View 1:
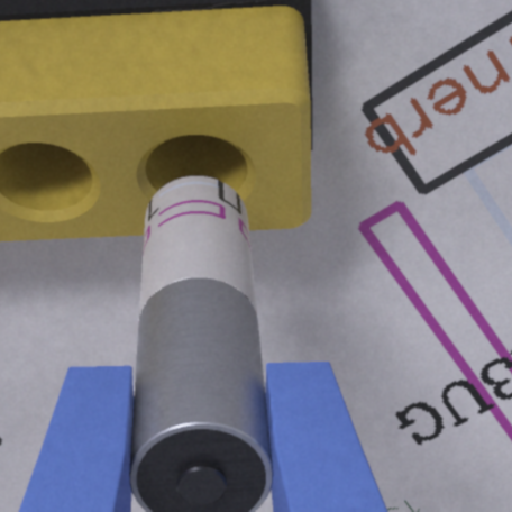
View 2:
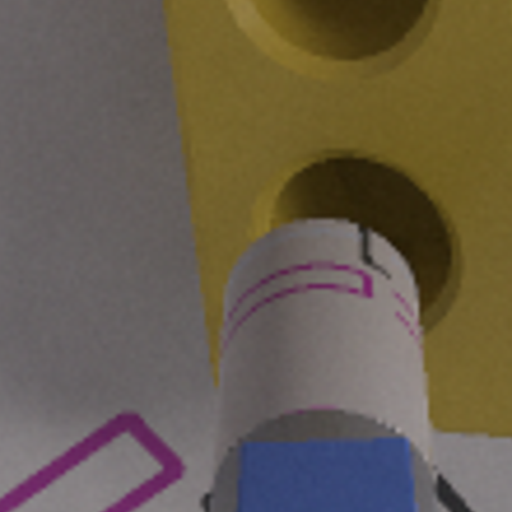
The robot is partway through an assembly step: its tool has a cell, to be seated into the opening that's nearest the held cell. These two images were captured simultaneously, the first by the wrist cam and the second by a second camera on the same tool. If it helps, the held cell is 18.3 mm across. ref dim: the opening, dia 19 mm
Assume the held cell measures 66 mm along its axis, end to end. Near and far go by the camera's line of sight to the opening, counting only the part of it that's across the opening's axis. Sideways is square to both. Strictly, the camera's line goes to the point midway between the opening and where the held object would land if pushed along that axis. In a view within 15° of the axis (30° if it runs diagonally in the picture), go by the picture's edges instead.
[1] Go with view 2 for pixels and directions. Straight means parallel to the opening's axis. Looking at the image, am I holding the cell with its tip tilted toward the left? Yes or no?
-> Yes

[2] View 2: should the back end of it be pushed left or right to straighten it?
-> left
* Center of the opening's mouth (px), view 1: x=196, y=176
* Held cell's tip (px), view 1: x=196, y=220
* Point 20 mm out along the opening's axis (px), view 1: x=195, y=262
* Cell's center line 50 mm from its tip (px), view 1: x=199, y=402
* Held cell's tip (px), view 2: x=320, y=301
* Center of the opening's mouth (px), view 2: x=354, y=251
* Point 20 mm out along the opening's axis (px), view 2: x=286, y=348
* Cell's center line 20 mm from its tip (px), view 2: x=322, y=418
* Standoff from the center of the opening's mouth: 10.6 mm
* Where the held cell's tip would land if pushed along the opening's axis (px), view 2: x=355, y=252
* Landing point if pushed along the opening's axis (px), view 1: x=197, y=176
